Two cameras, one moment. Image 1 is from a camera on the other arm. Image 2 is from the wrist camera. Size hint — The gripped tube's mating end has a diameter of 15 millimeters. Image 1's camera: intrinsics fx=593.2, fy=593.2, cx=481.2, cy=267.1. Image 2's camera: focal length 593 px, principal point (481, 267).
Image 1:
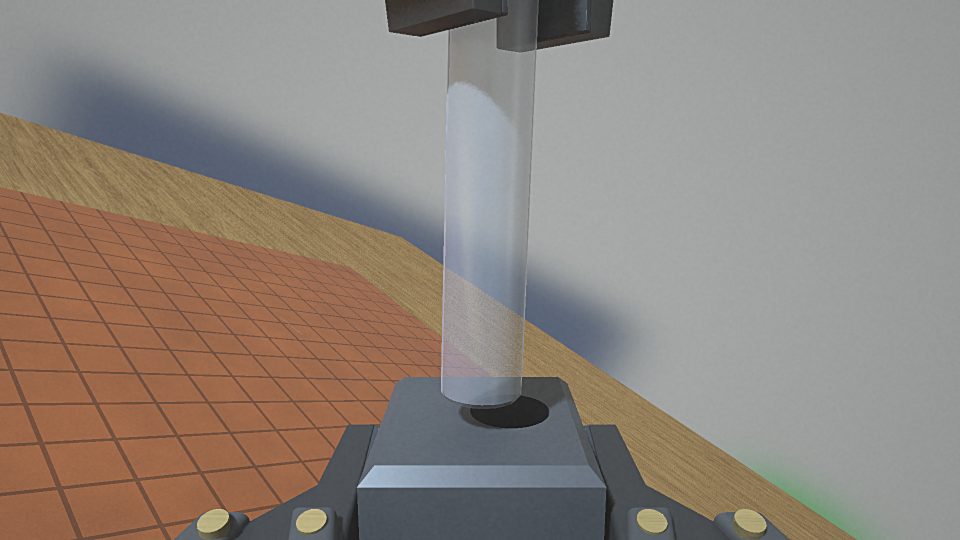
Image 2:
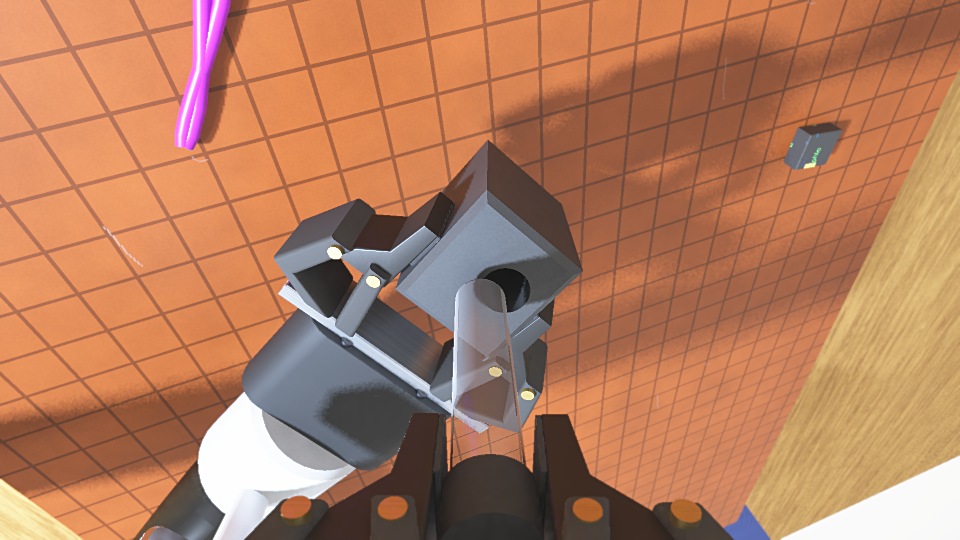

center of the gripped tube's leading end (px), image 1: (481, 394)
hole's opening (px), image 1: (509, 410)
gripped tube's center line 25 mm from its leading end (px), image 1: (485, 261)
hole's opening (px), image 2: (505, 290)
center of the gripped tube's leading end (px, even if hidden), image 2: (480, 299)
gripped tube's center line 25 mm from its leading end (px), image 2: (482, 345)
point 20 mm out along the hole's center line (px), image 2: (506, 324)
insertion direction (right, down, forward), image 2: [0.02, -0.43, 0.90]
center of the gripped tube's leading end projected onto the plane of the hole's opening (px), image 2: (480, 291)
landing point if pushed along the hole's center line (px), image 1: (481, 421)

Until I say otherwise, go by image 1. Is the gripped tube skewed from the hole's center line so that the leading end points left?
yes

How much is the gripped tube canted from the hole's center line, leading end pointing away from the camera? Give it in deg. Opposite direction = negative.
-1

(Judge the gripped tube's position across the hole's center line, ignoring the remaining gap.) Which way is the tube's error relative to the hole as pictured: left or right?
Left

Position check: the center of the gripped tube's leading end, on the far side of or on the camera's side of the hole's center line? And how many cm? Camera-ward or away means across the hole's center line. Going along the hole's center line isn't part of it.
0.5 cm to the camera's side

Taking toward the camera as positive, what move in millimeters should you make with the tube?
-5 mm
